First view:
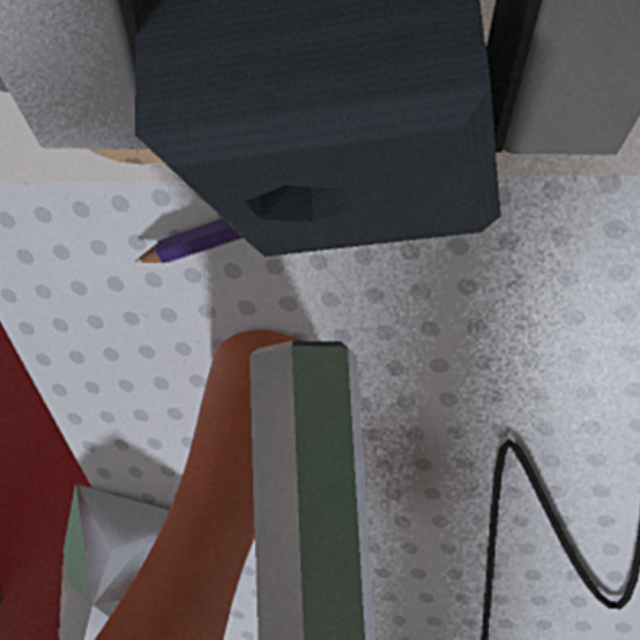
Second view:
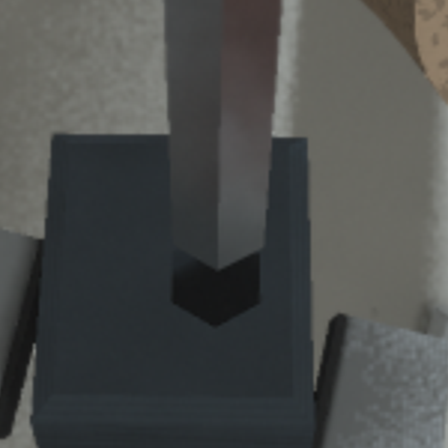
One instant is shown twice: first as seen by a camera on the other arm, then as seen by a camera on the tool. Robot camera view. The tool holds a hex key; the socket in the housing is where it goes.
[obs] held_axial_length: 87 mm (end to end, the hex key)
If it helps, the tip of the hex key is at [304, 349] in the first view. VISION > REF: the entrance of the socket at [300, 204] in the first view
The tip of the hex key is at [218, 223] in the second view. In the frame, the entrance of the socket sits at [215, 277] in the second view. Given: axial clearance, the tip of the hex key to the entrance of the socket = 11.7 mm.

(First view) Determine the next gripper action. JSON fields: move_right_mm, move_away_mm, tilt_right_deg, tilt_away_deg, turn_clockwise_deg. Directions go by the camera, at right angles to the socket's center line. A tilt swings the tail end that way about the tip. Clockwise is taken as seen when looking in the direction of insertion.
{"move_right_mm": 0.2, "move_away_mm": 0.0, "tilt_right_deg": 0, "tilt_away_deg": 0, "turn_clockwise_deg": -1}
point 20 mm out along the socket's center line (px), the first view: [311, 459]
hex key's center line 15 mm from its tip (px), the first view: [313, 556]
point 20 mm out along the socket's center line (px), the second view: [217, 180]
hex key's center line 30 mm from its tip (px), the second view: [222, 42]
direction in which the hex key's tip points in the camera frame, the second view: [0.01, 0.57, 0.82]
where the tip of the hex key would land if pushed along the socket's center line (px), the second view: [217, 277]
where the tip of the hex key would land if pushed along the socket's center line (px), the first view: [297, 205]
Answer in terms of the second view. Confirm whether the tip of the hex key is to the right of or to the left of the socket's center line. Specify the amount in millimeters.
right, 0.2 mm
